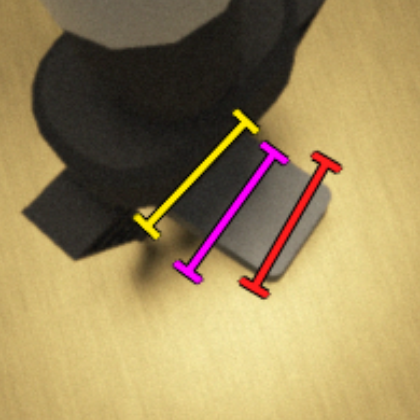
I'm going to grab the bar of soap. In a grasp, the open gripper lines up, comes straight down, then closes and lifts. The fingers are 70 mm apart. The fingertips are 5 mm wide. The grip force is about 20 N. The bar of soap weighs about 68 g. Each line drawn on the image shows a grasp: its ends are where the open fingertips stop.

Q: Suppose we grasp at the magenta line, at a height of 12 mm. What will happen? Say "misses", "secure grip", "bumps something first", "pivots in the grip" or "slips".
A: secure grip
